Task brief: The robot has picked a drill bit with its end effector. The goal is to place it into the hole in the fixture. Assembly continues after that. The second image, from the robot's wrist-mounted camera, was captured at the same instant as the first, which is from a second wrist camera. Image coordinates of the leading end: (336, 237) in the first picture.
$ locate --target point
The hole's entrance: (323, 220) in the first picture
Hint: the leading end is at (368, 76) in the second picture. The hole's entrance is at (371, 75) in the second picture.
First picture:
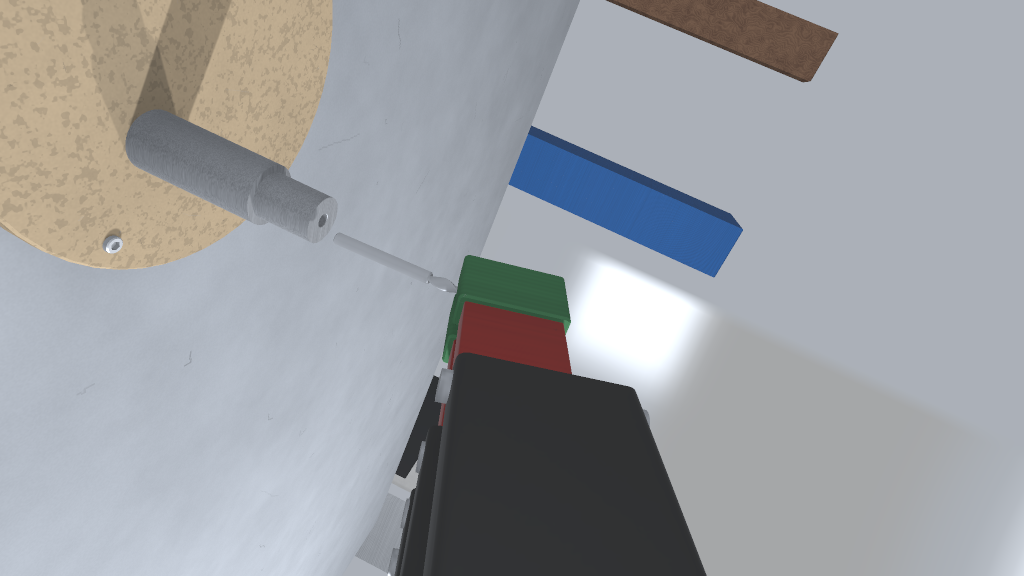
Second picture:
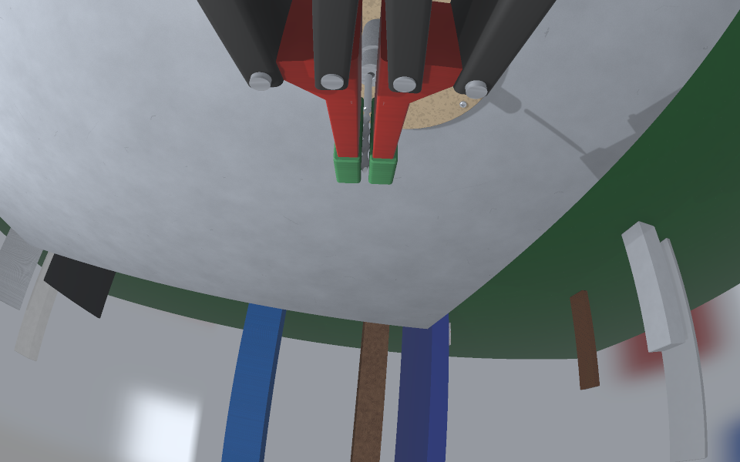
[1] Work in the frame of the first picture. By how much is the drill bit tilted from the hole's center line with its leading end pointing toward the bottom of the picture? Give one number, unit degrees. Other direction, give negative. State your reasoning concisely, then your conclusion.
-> Leading end at (336, 237)
30 mm back along its center line: (441, 283)
If it were straight, that would be at (440, 287)
The difference has a component of 4.0 px toward the top of the picture
At about 4.0 px/mm, that's 4.0 / 4.0 = 1.0 mm
Its back end leans asin(1.0 / 30) = 2° that way, so its leading end points toward the bottom of the picture
Answer: 2
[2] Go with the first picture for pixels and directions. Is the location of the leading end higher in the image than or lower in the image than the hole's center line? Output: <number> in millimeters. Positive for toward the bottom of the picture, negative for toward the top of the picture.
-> 2.6
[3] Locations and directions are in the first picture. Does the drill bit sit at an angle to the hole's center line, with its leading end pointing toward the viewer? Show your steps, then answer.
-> Leading end at (336, 237)
30 mm back along its center line: (441, 283)
If it were straight, that would be at (440, 287)
The difference has a component of 1.4 px toward the viewer
At about 0.81 px/mm, that's 1.4 / 0.81 = 1.7 mm
Its back end leans asin(1.7 / 30) = 3° that way, so its leading end points away from the viewer
Answer: no
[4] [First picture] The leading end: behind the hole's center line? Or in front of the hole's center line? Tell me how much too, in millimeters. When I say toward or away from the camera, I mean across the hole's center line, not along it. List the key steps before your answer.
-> The first picture: leading end at (336, 237), hole at (323, 220)
The second picture: leading end at (368, 76), hole at (371, 75)
Let g be the gap along the axis, d the offset away from the first picture's camera, and s the offset downward in the first picture
s ≈ 2.6 mm
In the first picture it looks 4.8 mm out along the axis: 0.9 g + 0.43 d = 4.8
In the second picture it looks -1.0 mm across the axis (right is positive): -0.5 d - 0.87 s = -1.0
Solving: g = 6.5 mm, d = -2.5 mm
Answer: 2.5 mm in front
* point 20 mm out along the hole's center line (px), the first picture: (390, 252)
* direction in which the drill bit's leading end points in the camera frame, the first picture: [-0.91, -0.39, 0.13]
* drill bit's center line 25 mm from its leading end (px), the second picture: (367, 107)
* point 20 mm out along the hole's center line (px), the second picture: (367, 99)
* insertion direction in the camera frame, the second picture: [0.08, -0.85, 0.53]
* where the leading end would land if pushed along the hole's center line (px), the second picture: (369, 69)
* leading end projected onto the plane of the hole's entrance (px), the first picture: (314, 227)
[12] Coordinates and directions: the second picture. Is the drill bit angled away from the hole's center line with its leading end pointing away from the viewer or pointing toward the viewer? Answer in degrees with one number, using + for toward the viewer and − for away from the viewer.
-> -2
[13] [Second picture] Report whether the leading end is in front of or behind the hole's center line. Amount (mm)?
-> 3.4 mm in front
